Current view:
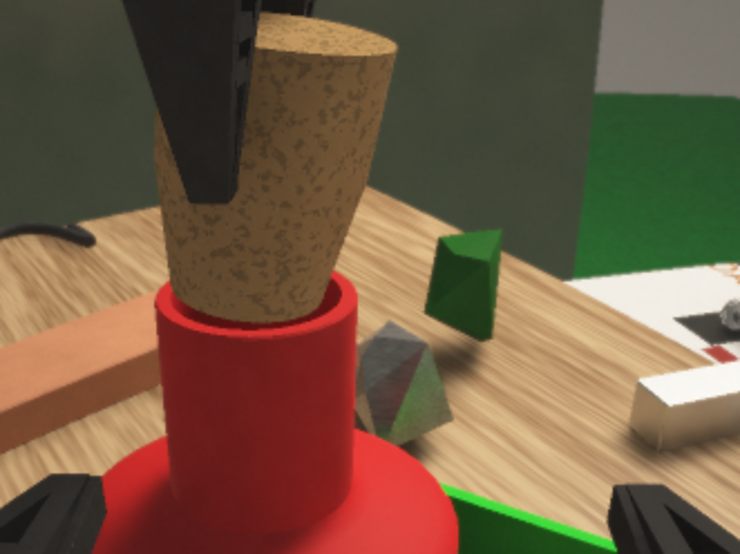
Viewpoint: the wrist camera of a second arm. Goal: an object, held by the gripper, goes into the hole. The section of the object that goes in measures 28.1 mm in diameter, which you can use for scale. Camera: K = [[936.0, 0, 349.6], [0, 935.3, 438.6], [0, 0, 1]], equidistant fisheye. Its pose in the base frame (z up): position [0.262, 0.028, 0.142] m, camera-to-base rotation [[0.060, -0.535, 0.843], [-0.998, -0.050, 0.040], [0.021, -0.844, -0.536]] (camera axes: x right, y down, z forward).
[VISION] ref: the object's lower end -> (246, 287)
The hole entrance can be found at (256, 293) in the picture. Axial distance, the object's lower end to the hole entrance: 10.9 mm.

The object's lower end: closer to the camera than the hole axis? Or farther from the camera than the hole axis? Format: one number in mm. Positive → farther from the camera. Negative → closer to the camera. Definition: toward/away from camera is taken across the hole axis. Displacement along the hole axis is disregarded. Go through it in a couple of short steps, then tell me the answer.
Leading end at (246, 287), hole at (256, 293)
Gap along the axis ≈ 10.9 mm
Pushed straight in, it lands at (248, 356)
Its miss has a component of 63.0 px closer to the camera
Scale that way ≈ 2.74 px/mm
Offset = 63.0 / 2.74 = 23.0 mm
Final answer: -23.0
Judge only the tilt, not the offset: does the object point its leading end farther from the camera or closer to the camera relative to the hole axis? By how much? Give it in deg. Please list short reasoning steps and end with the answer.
If it were straight, the object would be seen about 67° from end-on
It's seen about 65° from end-on
Its top leans 67 - 65 = 2° closer to the camera, so its leading end points farther from the camera
Final answer: 2° farther
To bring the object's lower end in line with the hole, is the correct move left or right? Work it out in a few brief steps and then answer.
Leading end at (246, 287), hole at (256, 293)
Gap along the axis ≈ 10.9 mm
Pushed straight in, it lands at (248, 356)
Its miss has a component of 9.0 px left
Scale that way ≈ 6.44 px/mm
Offset = 9.0 / 6.44 = 1.4 mm
Final answer: right
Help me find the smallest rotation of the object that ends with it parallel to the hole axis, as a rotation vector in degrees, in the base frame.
[-8, 1, 0]
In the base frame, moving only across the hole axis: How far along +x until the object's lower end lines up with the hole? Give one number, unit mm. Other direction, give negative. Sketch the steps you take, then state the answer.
Move right ≈ 1.4 mm, along [0.16, -0.99, 0.00]
Move farther from the camera ≈ 23.0 mm, along [0.99, 0.16, 0.00]
x: 1.4 × 0.16 + 23.0 × 0.99 = 23.0 mm
Final answer: +23.0
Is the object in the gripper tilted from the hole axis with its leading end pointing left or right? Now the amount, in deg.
8° left
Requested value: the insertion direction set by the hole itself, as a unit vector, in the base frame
[0.00, 0.00, -1.00]
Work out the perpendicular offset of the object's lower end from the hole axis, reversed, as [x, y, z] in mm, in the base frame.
[22.9, 2.4, 0.0]
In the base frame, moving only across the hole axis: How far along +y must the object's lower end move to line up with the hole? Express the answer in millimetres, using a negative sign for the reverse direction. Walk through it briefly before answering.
Move right ≈ 1.4 mm, along [0.16, -0.99, 0.00]
Move farther from the camera ≈ 23.0 mm, along [0.99, 0.16, 0.00]
y: 1.4 × -0.99 + 23.0 × 0.16 = 2.3 mm
Final answer: +2.3
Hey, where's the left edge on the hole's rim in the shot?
(170, 296)
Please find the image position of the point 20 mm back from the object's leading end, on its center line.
(263, 150)
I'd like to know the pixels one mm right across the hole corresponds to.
6.0
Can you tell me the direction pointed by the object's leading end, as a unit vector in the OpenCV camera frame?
[-0.15, 0.82, 0.54]
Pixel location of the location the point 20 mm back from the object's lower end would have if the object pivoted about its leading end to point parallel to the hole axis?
(243, 148)
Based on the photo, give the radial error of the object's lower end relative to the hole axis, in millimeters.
23.0
